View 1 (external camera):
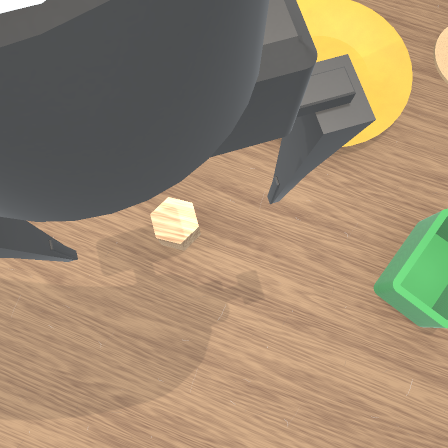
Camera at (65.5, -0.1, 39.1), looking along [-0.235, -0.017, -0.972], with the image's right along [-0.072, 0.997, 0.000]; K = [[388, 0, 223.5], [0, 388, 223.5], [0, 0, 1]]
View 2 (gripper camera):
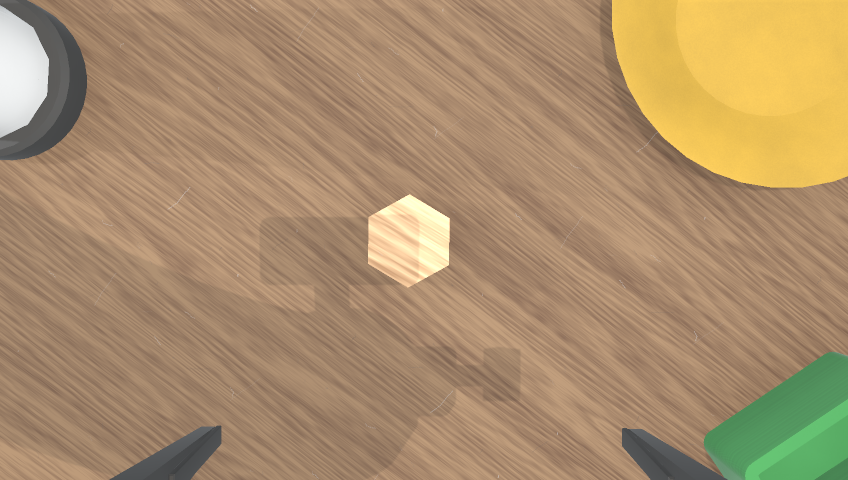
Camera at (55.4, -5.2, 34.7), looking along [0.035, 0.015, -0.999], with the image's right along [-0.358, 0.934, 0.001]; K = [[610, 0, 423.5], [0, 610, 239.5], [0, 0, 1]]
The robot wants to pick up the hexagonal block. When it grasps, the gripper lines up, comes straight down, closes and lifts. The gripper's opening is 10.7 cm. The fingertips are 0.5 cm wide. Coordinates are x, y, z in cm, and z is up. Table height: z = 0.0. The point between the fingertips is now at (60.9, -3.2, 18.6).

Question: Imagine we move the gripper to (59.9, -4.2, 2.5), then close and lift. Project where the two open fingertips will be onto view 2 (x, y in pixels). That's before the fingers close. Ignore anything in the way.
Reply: (310, 301) and (511, 302)

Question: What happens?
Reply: The fingers miss it, and close on air.
